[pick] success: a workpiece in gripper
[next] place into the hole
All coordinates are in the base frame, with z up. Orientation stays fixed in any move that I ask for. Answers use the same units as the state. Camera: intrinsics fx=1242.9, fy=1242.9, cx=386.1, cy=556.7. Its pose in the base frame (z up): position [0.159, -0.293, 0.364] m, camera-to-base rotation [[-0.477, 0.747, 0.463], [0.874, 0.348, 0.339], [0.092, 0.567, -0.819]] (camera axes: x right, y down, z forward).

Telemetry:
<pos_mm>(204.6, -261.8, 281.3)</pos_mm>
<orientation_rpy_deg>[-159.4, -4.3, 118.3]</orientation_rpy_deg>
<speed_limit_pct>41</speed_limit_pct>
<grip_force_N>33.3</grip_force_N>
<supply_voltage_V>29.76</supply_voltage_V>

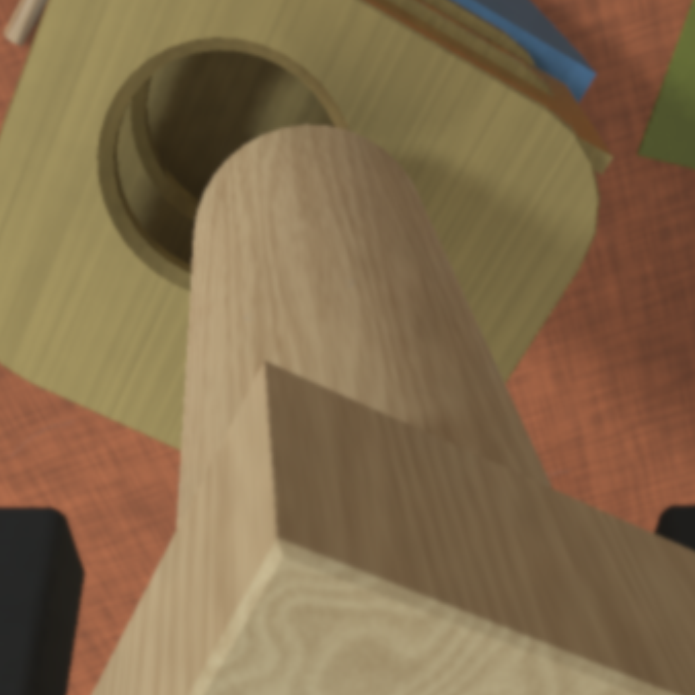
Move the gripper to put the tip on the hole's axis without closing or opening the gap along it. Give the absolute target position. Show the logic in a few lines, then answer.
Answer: Now at (204.6, -261.8, 281.3)
Move by (2.0, -13.3, -1.1)
x: 204.6 + 2.0 = 206.6
y: -261.8 - 13.3 = -275.1
z: 281.3 - 1.1 = 280.2
Answer: (206.6, -275.1, 280.2)
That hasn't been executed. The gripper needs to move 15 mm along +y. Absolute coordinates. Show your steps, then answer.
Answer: Now at (204.6, -261.8, 281.3)
Move by (0.0, 15.0, 0.0)
x: 204.6 + 0.0 = 204.6
y: -261.8 + 15.0 = -246.8
z: 281.3 + 0.0 = 281.3
Answer: (204.6, -246.8, 281.3)
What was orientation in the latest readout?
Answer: [-159.4, -4.3, 118.3]
